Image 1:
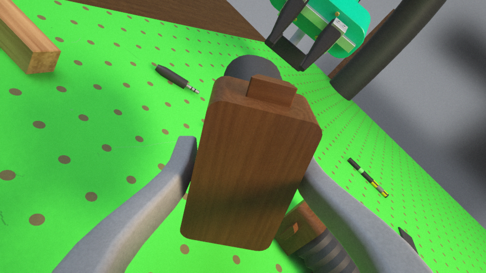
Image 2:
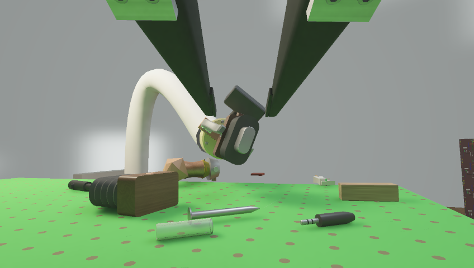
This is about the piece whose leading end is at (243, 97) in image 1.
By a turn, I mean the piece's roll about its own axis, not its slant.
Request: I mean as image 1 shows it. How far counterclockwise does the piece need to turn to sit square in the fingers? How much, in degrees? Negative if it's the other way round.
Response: 14.9
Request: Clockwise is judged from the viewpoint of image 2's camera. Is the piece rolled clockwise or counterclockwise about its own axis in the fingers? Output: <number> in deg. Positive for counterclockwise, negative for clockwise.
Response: 14.9
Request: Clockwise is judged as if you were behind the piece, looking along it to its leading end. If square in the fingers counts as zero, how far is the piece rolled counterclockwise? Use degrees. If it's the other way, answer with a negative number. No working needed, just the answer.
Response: -14.9
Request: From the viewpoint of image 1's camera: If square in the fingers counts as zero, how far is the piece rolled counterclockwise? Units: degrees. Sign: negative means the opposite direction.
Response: -14.9
